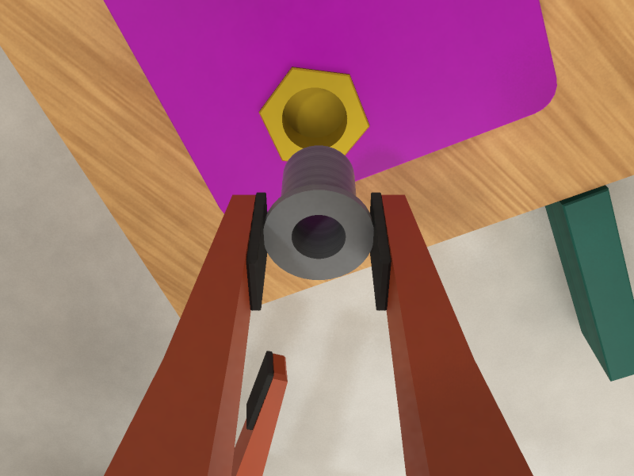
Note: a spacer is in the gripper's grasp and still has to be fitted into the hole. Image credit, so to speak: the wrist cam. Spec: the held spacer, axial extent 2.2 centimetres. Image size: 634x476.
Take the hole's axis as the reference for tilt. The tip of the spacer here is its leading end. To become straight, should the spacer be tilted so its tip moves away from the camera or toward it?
It should be tilted so its tip moves away from the camera.
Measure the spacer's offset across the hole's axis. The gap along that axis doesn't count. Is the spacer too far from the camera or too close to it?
Too close to the camera, by 1.7 mm.
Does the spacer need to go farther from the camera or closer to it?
Farther from the camera, by 1.7 mm.
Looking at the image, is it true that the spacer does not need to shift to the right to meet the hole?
Yes
